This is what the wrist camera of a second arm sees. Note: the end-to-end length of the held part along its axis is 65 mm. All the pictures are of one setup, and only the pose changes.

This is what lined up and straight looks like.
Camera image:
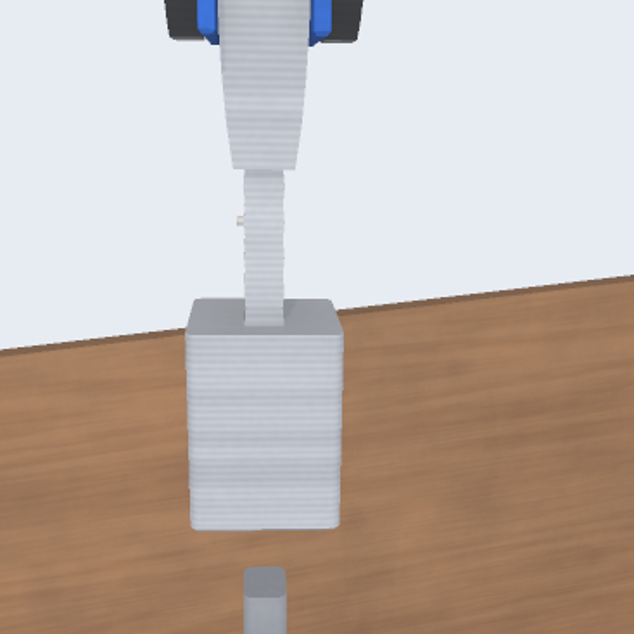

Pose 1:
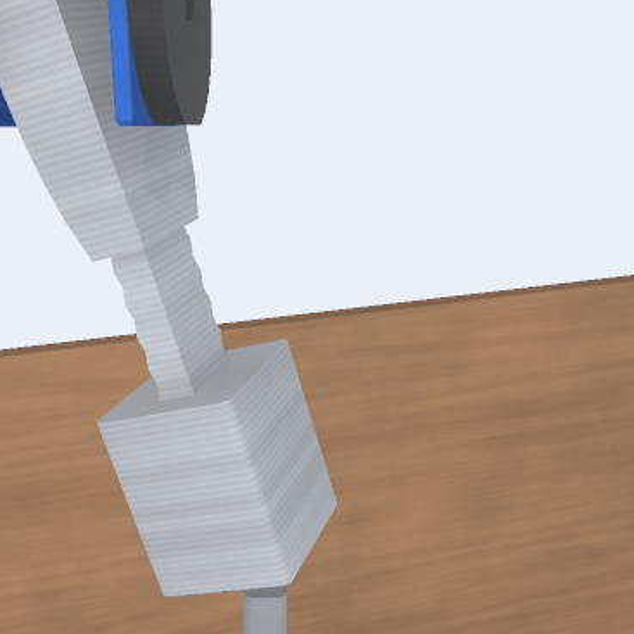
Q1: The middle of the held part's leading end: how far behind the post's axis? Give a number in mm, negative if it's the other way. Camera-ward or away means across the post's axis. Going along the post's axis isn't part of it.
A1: -1
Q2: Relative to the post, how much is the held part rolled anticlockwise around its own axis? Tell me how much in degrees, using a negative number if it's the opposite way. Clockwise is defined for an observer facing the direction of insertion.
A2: -21.4
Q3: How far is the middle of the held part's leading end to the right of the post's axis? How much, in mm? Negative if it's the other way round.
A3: -1
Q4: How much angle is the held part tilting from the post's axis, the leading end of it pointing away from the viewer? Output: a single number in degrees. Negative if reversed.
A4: +0.6
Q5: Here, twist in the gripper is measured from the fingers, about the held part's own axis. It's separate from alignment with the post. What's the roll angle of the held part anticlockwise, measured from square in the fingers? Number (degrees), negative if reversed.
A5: -12.8
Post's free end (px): [264, 581]
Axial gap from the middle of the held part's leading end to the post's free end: 4 mm

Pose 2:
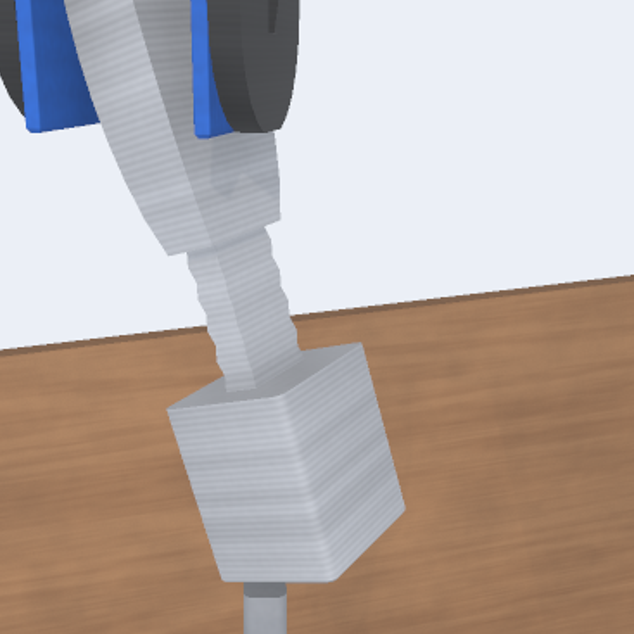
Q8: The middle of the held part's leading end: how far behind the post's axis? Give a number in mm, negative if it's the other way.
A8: +1
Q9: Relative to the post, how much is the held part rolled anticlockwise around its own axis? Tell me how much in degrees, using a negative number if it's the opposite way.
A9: -33.8
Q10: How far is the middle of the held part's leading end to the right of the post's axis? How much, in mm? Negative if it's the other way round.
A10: +5
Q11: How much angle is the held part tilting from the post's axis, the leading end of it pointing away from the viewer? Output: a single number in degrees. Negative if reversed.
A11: -3.1
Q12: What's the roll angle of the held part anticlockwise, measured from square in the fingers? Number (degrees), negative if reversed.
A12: -18.2
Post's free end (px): [264, 581]
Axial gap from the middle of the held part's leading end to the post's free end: 4 mm

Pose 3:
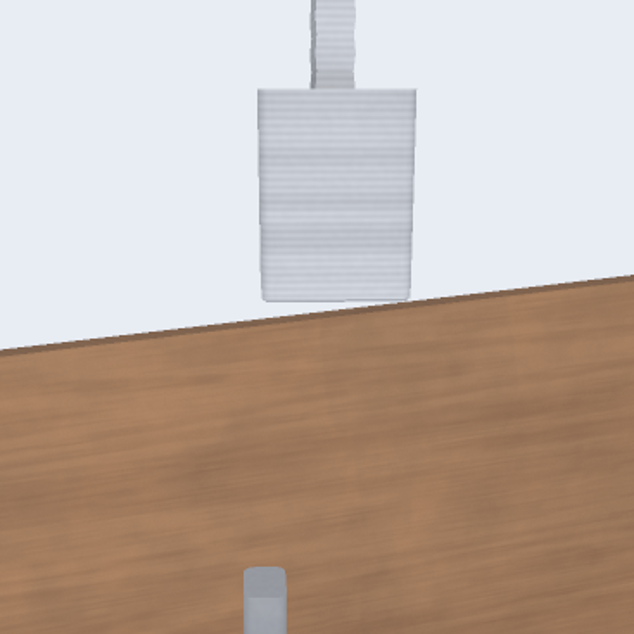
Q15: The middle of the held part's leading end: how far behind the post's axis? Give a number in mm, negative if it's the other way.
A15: +6
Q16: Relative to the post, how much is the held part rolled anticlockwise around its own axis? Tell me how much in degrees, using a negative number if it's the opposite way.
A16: 0.0
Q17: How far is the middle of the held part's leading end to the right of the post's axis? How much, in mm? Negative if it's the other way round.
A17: +6
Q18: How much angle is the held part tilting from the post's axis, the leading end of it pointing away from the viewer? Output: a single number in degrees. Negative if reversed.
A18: +0.1
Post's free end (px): [264, 581]
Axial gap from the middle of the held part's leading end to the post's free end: 30 mm

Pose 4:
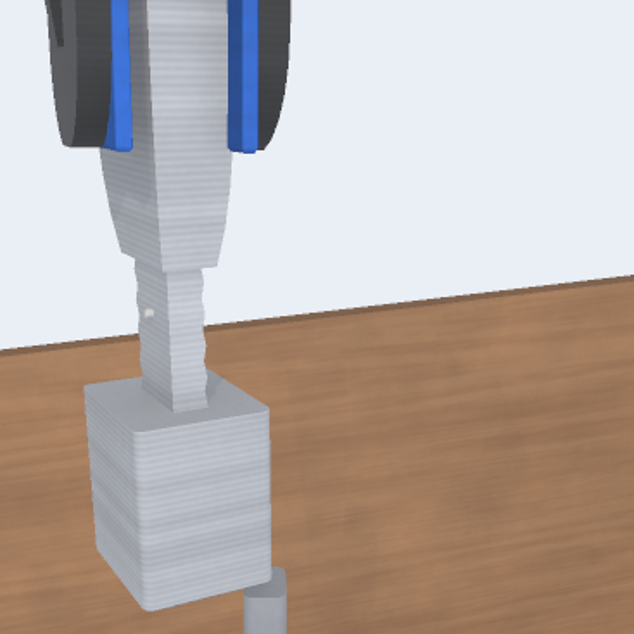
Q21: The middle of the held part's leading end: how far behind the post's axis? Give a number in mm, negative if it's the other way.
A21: +4
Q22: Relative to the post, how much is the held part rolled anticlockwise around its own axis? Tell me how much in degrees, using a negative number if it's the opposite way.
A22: +25.2
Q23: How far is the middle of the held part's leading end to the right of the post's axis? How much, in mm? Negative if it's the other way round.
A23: -9
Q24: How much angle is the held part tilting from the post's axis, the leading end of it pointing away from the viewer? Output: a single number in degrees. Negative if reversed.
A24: +1.3
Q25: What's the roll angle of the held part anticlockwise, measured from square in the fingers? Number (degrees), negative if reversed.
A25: +8.9
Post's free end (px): [264, 581]
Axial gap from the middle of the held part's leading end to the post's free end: 0 mm

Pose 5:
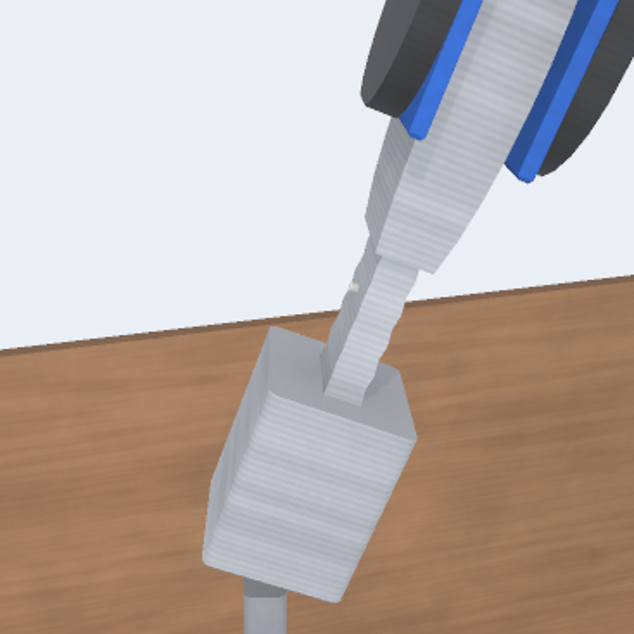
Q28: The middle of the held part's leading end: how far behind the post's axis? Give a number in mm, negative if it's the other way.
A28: -1
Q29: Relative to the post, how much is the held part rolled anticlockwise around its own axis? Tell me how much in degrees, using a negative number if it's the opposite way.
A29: 0.0
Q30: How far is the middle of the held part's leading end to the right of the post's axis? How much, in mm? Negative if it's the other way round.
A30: +1
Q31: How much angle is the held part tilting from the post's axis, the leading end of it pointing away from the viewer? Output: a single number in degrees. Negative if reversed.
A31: +8.3
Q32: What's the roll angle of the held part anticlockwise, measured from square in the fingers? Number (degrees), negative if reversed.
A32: 0.0
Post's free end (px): [264, 581]
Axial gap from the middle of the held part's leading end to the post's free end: 5 mm

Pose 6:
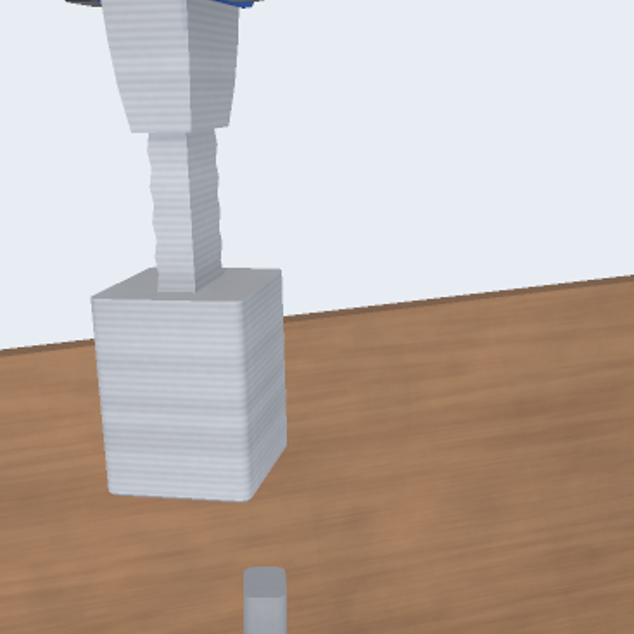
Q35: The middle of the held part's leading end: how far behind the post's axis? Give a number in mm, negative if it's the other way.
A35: +1
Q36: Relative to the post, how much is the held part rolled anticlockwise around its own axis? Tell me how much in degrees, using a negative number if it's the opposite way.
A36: -14.7
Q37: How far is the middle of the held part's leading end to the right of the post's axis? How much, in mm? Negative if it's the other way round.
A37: -6
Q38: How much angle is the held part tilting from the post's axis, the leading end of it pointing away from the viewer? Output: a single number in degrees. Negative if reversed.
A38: +0.2
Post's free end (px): [264, 581]
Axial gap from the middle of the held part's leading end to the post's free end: 12 mm

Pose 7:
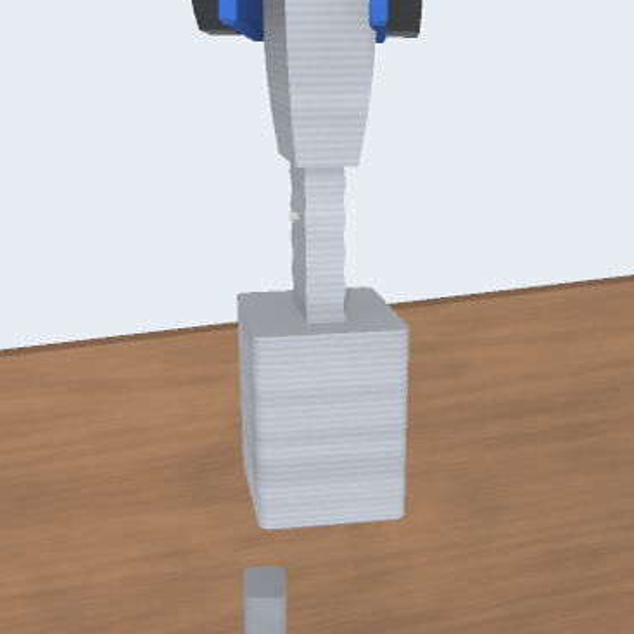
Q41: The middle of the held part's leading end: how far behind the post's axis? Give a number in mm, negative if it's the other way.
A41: +1
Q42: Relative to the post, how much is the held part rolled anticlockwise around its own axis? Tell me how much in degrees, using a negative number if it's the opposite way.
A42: +5.9
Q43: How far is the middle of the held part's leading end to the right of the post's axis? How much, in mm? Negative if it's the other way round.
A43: +6
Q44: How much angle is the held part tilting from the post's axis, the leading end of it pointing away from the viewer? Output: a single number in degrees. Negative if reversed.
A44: +2.9
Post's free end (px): [264, 581]
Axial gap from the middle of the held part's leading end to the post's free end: 10 mm
